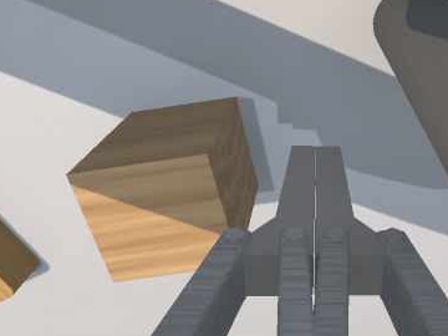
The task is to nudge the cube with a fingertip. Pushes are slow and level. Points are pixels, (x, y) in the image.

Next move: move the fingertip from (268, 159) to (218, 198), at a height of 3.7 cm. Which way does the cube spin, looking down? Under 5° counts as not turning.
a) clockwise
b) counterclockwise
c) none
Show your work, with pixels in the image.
In the image, it goes mostly left.
The center of mass is at (180, 181). Projected to the push's height, it's at (171, 196).
The push's line passes below the center of mass.
Pushing left, below the center of mass, turns it clockwise.
Answer: a
